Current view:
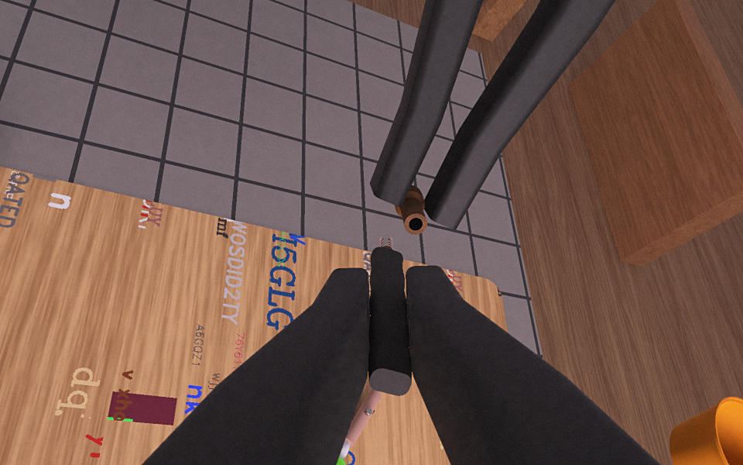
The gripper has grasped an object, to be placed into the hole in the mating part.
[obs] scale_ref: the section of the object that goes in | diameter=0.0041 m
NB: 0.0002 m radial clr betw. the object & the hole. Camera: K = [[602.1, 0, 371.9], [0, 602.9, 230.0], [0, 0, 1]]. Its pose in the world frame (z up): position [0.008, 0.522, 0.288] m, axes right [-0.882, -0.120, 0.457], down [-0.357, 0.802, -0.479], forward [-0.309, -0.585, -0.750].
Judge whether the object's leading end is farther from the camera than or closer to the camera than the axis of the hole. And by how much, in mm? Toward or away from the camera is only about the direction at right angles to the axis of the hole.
2 mm farther
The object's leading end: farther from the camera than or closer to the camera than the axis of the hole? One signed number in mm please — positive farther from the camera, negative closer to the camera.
2
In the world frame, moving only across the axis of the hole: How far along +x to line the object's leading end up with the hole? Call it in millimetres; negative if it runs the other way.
-6
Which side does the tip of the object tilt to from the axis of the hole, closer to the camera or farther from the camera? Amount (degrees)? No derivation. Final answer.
1.1° farther
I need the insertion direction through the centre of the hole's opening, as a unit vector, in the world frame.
[-0.08, -0.86, -0.51]
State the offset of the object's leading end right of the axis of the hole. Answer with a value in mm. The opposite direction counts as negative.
-10
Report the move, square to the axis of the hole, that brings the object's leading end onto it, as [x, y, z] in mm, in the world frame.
[-6.4, -3.9, 7.6]
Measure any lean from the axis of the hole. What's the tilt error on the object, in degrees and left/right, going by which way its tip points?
3.6° right
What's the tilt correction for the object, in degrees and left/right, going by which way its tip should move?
3.6° left
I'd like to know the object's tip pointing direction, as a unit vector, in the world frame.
[-0.14, -0.87, -0.48]
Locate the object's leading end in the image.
(386, 239)
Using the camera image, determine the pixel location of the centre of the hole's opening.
(415, 224)
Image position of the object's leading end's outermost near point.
(384, 234)
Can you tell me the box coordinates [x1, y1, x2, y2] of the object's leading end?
[379, 234, 392, 245]
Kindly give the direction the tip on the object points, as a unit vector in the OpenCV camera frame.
[0.01, -0.42, 0.91]
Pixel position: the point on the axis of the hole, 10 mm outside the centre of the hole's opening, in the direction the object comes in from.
(419, 237)
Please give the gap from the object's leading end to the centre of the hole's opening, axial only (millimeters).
1
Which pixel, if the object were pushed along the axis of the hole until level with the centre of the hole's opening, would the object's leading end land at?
(385, 238)
